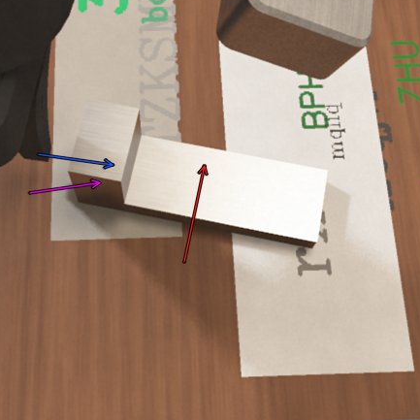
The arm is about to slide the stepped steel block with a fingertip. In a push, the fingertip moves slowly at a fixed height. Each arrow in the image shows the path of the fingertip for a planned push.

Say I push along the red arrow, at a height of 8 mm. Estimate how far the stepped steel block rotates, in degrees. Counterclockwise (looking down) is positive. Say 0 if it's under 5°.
33
